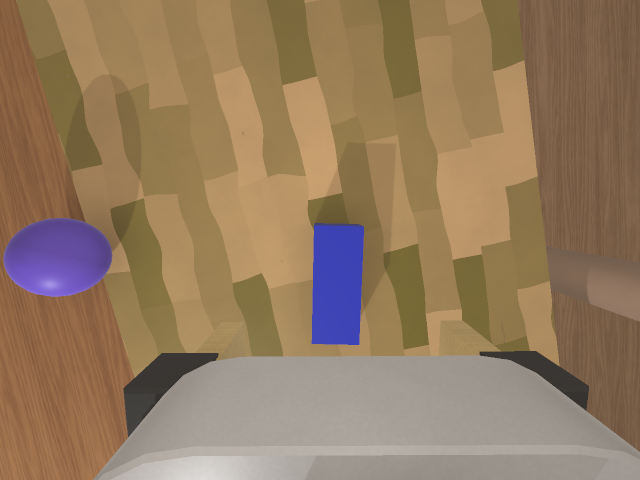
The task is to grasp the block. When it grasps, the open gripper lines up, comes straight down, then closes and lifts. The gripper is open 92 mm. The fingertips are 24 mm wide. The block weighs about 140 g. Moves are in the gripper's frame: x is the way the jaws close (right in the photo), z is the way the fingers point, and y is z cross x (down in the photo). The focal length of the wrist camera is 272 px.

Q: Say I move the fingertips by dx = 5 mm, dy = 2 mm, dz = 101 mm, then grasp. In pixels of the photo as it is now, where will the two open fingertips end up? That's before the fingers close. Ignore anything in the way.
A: (283, 287) and (392, 287)

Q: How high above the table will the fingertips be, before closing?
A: 40 mm

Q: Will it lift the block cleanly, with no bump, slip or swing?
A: No
